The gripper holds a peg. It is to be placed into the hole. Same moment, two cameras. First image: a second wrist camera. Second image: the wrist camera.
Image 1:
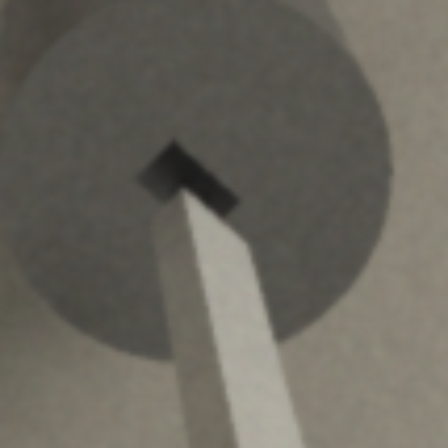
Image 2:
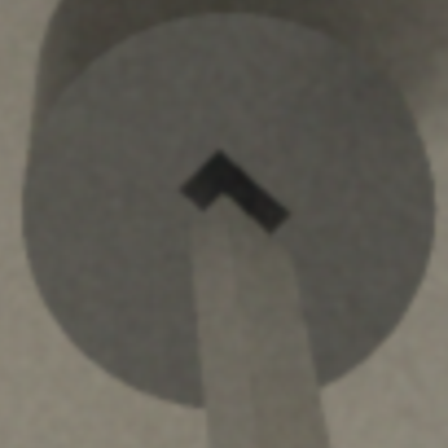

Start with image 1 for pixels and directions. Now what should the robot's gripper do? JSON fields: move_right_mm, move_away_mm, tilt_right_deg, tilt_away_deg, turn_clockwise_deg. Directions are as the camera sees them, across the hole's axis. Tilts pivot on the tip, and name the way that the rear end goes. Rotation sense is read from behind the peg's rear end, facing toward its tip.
{"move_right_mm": -0.1, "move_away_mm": -0.2, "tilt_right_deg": 0, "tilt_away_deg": 0, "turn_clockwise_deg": 0}
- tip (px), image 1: (198, 233)
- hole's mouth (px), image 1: (188, 190)
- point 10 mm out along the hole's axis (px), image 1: (197, 231)
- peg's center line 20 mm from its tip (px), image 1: (220, 331)
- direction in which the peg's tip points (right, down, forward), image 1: [-0.03, -0.22, 0.98]
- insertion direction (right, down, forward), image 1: [-0.02, -0.22, 0.98]
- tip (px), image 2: (239, 240)
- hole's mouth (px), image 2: (235, 202)
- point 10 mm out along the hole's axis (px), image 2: (241, 242)
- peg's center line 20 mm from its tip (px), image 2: (253, 335)
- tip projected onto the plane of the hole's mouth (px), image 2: (233, 200)
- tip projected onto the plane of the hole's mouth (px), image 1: (189, 191)

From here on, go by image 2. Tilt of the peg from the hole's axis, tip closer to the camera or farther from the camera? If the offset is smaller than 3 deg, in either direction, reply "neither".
neither
